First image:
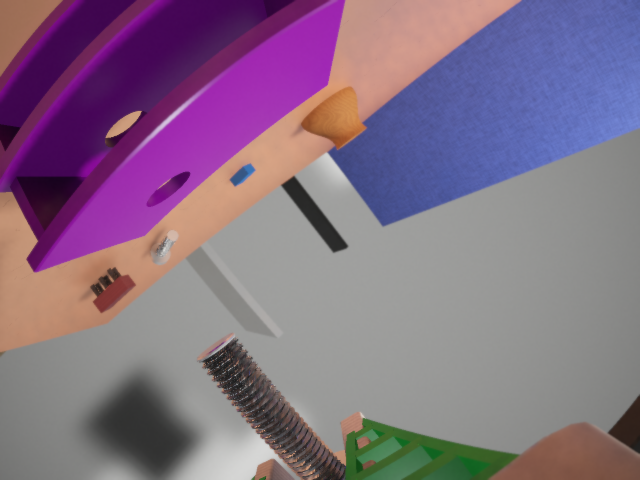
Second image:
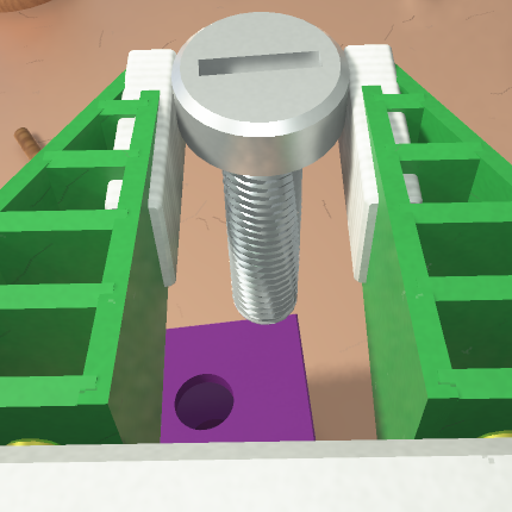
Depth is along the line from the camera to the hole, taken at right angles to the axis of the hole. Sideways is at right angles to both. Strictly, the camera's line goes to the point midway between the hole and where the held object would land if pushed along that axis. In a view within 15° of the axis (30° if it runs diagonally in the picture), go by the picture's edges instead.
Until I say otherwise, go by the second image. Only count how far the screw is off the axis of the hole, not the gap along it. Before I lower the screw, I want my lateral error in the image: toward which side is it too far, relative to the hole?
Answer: The right.

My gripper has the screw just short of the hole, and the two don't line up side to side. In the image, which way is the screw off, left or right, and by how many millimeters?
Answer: Right, 15 mm

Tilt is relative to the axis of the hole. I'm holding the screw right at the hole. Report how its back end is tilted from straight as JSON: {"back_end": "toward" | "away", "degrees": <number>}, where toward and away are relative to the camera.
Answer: {"back_end": "toward", "degrees": 8}

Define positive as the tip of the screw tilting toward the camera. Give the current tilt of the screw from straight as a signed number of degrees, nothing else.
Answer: -8

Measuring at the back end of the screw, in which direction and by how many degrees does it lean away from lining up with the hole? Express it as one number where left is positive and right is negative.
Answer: -2°

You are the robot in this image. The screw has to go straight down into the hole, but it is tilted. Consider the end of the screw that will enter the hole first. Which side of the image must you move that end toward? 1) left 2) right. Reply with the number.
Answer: 2

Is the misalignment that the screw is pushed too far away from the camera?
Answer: No

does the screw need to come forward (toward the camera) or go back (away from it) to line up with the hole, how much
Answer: back, 3 mm

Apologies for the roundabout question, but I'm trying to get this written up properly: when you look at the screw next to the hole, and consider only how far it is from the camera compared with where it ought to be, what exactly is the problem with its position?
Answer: It's too close to the camera
